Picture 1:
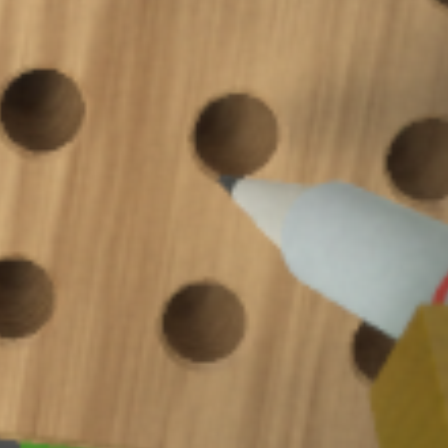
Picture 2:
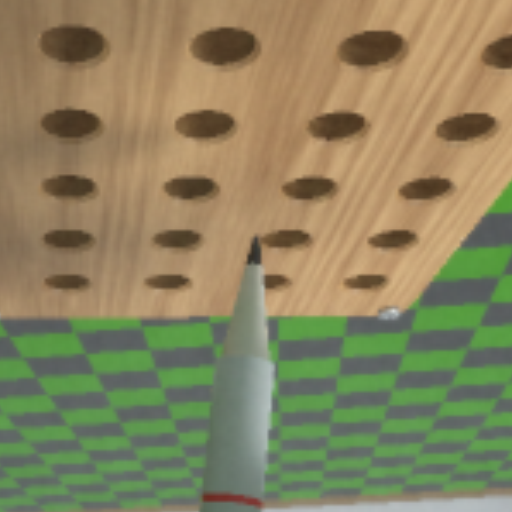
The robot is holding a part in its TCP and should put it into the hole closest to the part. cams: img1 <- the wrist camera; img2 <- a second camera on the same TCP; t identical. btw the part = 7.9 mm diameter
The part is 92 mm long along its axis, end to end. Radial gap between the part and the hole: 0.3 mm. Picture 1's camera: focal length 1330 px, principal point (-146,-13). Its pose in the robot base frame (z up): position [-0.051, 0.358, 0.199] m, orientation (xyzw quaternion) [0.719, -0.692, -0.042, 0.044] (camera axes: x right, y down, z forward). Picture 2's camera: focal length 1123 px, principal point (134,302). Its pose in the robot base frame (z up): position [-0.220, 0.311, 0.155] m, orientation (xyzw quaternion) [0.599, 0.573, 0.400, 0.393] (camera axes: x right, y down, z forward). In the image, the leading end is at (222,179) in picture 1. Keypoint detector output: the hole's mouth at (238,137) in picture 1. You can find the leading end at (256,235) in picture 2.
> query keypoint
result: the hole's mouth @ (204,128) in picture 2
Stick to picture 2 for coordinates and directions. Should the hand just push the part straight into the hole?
Not yet. Swing the part's rear end 9° right and 2° towards the camera, pivoting on its leading end. Move the part 6.3 mm left and 0.7 mm towards the camera. Then guide it straight in.
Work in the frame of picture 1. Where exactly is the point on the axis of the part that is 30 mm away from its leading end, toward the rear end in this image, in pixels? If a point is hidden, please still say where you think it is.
(427,284)
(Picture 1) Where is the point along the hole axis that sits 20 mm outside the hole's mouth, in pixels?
(308,193)
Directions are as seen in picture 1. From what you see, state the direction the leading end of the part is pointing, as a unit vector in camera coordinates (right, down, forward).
[-0.15, -0.07, 0.99]
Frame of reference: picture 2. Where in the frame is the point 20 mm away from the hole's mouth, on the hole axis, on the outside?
(211,255)
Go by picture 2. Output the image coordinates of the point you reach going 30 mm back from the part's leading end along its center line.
(236,449)
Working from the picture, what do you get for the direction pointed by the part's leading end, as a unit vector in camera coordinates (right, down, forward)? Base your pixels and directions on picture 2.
[0.12, -0.94, 0.32]
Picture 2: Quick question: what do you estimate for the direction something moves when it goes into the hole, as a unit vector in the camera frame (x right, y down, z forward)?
[-0.03, -0.93, 0.37]
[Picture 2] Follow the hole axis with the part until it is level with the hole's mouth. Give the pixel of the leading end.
(248,127)
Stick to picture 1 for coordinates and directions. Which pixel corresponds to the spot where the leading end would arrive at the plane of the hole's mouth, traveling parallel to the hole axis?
(173,133)
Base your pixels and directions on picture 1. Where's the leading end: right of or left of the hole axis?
Left
